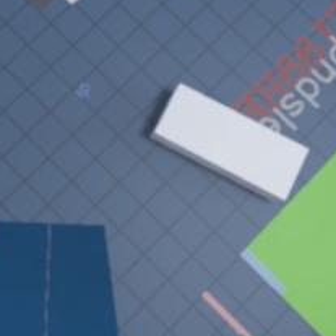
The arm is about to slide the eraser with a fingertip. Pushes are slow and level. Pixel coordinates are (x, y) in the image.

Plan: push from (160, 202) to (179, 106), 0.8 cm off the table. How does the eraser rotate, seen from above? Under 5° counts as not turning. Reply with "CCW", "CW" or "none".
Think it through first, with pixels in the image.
In the image, it goes mostly up.
The center of mass is at (227, 143).
The push's line passes left of the center of mass.
Pushing up, left of the center of mass, turns it clockwise.
Answer: CW
